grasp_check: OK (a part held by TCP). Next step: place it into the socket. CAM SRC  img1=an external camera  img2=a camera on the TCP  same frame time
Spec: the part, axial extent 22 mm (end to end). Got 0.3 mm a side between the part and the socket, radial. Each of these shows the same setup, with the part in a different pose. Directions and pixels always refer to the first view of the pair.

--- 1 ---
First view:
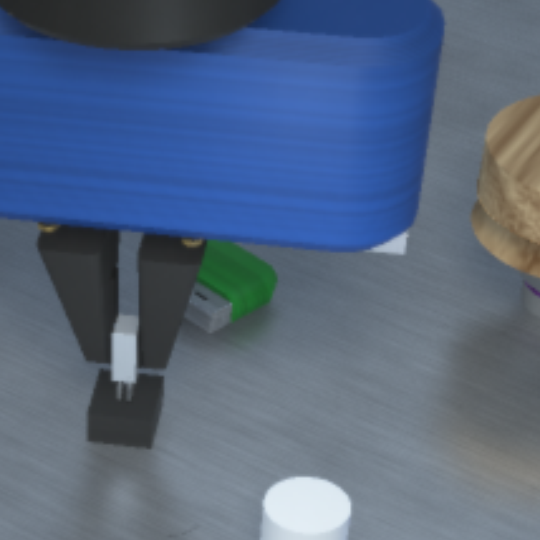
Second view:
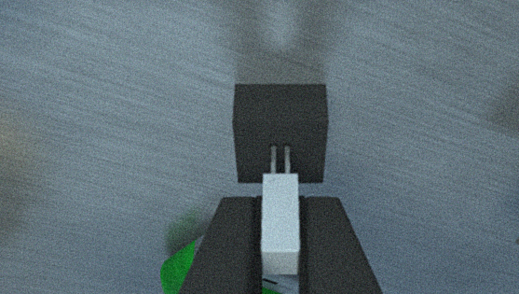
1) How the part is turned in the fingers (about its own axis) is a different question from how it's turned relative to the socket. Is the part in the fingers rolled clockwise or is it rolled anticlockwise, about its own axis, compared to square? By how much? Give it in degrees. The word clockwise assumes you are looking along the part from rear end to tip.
0 degrees
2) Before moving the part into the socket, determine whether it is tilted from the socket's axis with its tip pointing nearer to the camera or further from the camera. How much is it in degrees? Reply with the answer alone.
0 degrees

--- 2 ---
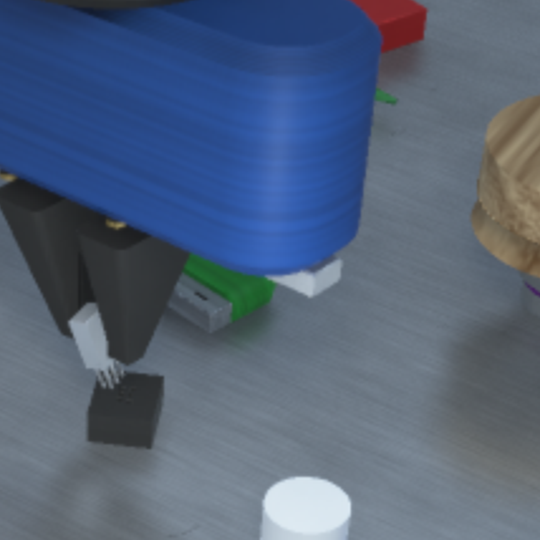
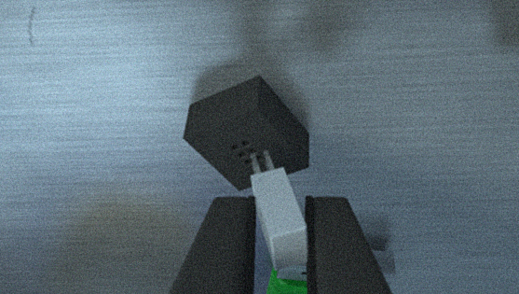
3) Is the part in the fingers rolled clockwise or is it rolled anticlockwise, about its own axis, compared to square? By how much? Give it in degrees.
5 degrees anticlockwise
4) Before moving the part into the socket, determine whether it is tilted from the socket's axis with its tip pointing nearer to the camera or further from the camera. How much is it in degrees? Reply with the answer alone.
4 degrees nearer

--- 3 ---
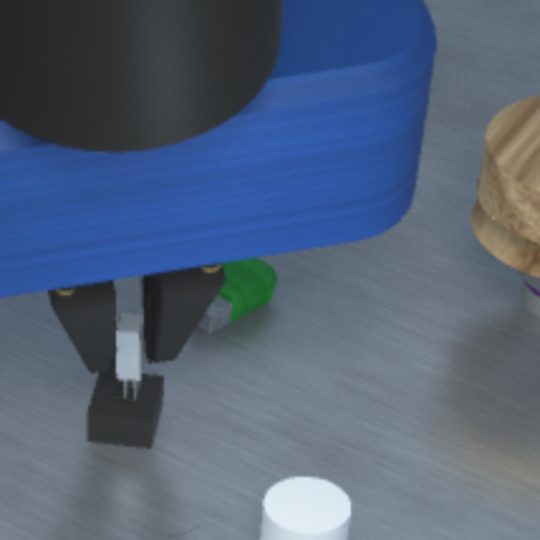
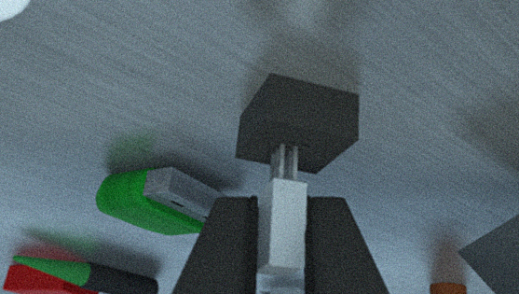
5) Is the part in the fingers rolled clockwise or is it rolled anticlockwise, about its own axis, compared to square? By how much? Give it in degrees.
18 degrees clockwise
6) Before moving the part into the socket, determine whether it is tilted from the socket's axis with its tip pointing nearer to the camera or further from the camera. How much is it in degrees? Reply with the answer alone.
0 degrees

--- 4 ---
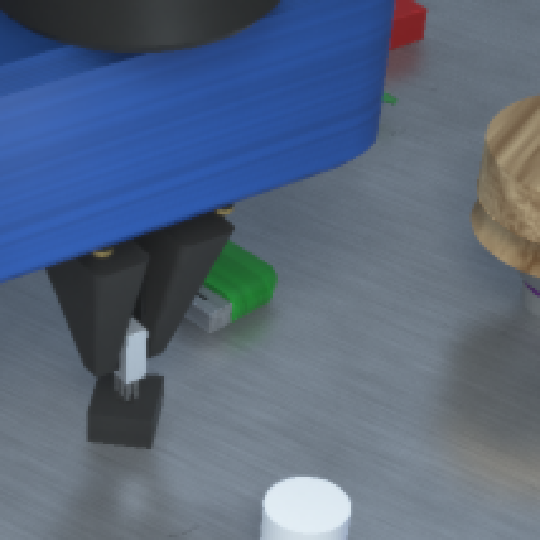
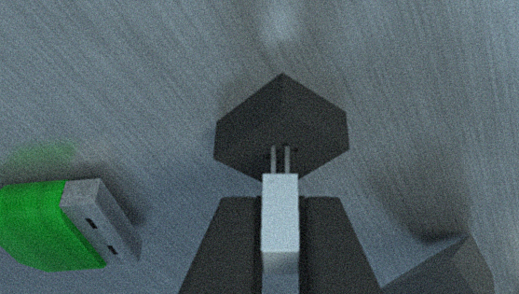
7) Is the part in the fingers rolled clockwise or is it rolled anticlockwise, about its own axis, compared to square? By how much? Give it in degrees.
0 degrees
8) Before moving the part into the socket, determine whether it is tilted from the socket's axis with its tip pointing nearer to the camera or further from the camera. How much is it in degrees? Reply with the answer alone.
0 degrees

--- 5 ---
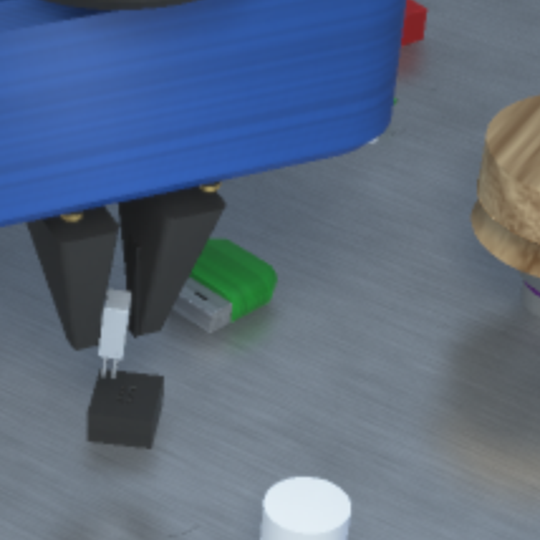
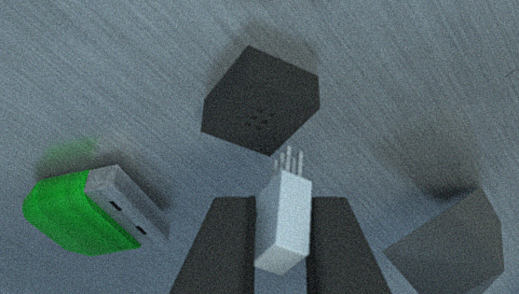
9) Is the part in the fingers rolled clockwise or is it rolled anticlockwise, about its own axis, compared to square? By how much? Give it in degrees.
29 degrees clockwise
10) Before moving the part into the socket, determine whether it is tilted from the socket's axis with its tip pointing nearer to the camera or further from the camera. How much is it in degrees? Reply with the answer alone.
1 degree further
